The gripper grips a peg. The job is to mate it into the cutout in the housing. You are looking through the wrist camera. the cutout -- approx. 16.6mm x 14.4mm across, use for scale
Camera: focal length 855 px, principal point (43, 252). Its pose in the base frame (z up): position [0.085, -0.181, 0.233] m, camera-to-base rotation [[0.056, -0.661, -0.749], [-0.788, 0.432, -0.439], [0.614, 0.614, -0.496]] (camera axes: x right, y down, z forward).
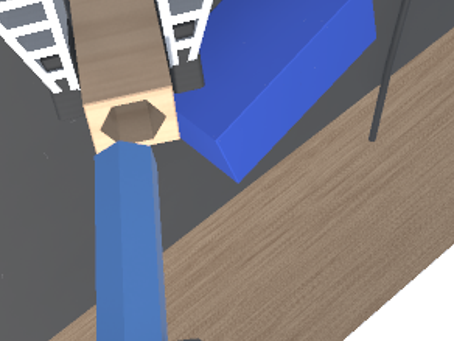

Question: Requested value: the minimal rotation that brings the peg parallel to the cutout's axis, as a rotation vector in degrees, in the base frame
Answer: [5, 3, -1]

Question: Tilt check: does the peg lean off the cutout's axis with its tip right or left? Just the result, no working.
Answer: Right

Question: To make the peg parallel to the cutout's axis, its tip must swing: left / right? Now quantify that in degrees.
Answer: 5° left

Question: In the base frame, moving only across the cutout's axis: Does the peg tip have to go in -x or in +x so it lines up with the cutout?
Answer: -x

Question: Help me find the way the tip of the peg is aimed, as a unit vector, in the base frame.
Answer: [0.16, -0.62, -0.77]

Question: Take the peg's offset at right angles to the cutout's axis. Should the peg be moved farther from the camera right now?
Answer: Yes

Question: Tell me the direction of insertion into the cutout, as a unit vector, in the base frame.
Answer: [0.11, -0.55, -0.83]
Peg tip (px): (125, 160)
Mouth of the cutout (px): (133, 123)
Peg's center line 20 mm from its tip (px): (128, 237)
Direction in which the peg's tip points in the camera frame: [0.02, -0.84, 0.54]
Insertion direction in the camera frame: [-0.07, -0.82, 0.57]
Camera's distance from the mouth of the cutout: 21.3 cm

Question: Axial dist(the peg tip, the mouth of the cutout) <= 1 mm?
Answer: No
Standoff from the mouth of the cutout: 21.9 mm
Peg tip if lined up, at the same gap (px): (145, 192)
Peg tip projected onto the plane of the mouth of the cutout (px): (114, 89)
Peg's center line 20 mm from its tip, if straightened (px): (137, 234)
